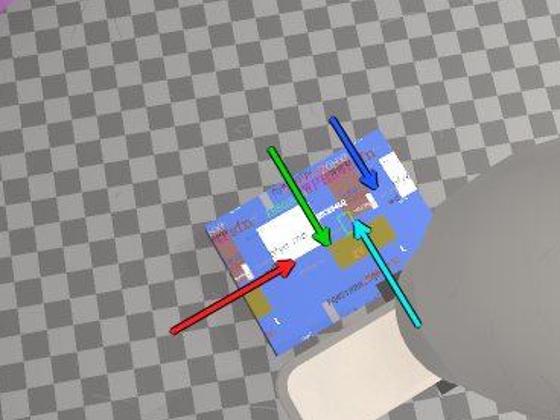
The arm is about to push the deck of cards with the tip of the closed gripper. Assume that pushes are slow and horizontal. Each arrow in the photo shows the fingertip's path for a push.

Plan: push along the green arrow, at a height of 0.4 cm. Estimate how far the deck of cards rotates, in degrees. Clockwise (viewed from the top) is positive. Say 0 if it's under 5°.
0
